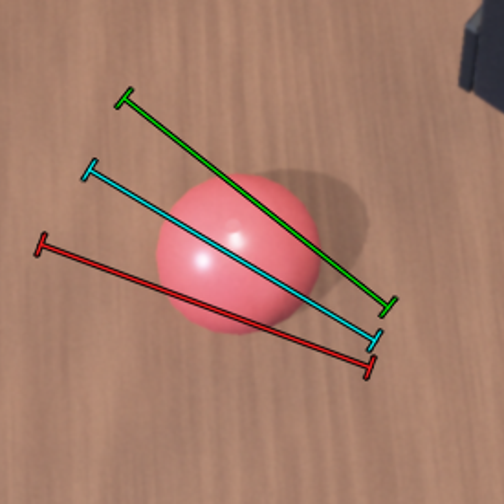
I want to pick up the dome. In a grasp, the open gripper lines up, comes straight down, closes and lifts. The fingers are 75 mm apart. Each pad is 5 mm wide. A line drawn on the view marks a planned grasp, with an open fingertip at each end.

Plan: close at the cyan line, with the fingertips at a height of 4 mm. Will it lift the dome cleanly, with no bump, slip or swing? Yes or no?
Yes
